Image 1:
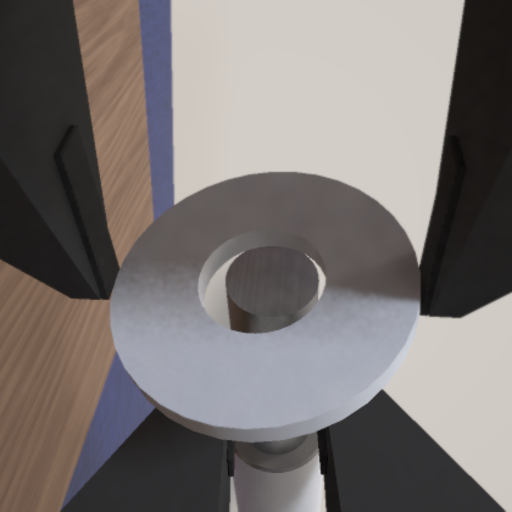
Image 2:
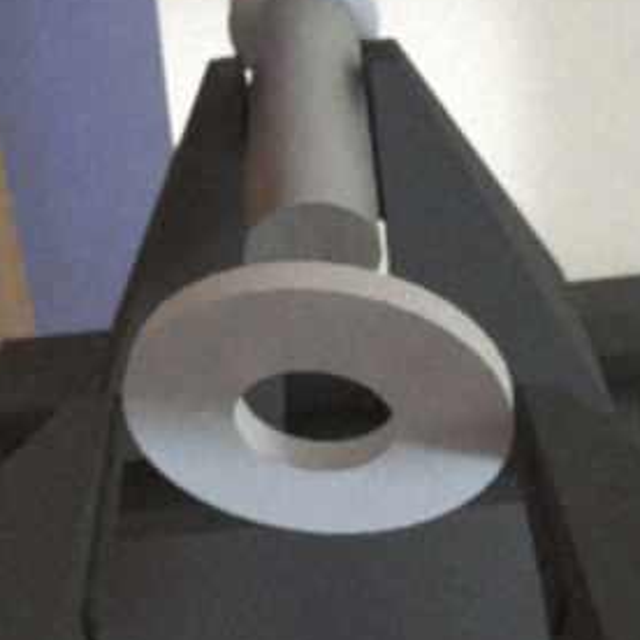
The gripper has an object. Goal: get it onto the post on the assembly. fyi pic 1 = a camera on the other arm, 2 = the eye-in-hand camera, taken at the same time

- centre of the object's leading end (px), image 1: [265, 294]
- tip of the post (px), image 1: [272, 278]
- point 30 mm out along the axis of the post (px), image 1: [268, 141]
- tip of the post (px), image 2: [313, 255]
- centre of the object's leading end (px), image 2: [318, 394]
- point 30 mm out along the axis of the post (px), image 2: [321, 468]
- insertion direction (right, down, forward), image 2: [-0.01, -0.57, 0.82]
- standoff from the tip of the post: 11 mm
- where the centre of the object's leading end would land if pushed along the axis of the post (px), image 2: [315, 326]
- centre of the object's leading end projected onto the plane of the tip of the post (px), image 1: [267, 335]
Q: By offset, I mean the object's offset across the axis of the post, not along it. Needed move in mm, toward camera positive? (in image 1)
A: -12 mm
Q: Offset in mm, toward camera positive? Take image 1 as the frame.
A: 12 mm
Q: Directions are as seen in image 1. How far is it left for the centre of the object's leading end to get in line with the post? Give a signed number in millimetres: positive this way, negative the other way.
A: -1
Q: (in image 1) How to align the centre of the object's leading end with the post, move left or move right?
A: right
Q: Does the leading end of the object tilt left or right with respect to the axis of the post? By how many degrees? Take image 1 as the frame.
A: 7° right
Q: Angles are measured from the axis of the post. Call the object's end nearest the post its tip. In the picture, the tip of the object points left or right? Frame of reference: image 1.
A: right
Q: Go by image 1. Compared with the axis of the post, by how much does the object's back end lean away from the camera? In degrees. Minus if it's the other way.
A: -2
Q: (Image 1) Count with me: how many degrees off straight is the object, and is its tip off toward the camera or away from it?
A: 2 degrees, away from the camera.
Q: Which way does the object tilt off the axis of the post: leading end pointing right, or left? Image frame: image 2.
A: right
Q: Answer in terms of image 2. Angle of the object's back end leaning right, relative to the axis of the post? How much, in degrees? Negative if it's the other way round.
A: -7
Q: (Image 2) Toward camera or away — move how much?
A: 12 mm toward the camera.
